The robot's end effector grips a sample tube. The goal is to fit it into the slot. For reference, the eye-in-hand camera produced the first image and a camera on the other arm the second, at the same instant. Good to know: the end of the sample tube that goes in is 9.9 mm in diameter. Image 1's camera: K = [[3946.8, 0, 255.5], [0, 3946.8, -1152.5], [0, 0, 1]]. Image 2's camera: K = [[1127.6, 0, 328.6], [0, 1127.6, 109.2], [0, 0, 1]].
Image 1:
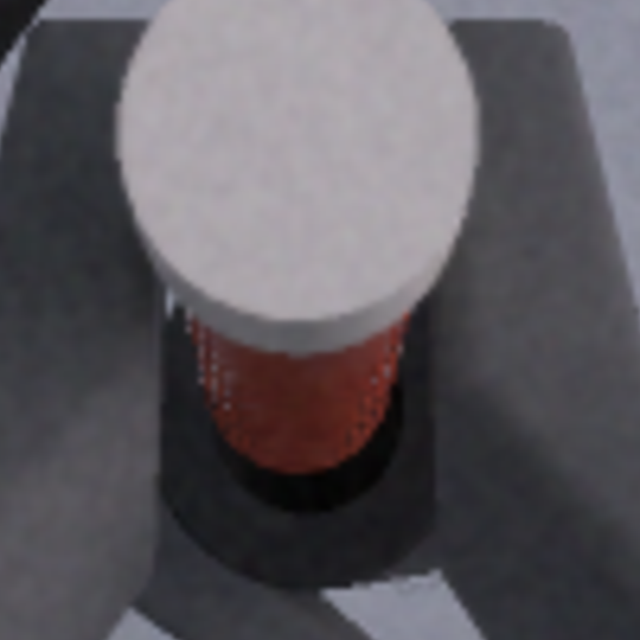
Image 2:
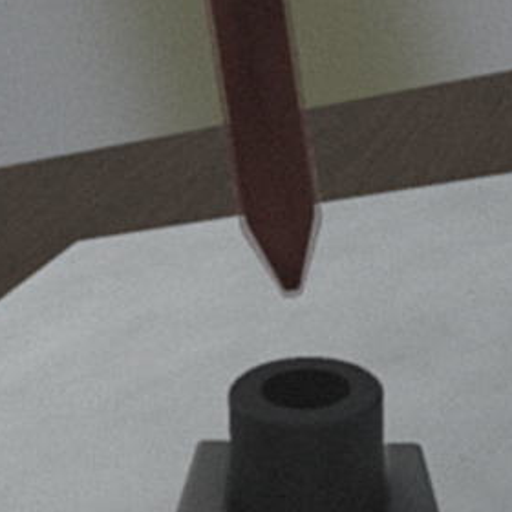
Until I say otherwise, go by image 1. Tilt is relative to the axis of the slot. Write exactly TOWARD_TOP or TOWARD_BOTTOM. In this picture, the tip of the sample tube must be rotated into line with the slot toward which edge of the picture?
TOWARD_TOP

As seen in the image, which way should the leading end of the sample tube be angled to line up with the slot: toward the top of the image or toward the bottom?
top

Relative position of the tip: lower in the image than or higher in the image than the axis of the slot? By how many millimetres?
0.9 mm higher

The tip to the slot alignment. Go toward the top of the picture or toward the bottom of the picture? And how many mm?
0.9 mm down

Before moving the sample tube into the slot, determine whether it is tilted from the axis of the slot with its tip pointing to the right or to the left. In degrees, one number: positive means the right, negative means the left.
-8

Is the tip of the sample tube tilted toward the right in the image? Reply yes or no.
no
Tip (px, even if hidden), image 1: (297, 386)
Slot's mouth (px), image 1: (306, 408)
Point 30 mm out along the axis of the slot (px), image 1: (222, 396)
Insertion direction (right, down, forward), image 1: [0.15, 0.38, 0.91]
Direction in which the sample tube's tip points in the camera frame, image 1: [0.01, 0.44, 0.90]
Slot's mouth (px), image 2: (305, 388)
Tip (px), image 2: (292, 294)
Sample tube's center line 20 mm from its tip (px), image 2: (267, 132)
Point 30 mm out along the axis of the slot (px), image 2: (301, 150)
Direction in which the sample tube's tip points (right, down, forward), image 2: [0.14, 0.98, 0.13]
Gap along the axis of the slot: 12.0 mm
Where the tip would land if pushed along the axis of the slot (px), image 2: (294, 386)
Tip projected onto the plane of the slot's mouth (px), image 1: (327, 391)

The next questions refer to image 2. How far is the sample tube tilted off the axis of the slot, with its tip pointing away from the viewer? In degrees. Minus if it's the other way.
-5

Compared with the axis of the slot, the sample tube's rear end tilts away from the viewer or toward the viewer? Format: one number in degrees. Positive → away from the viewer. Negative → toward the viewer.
+5
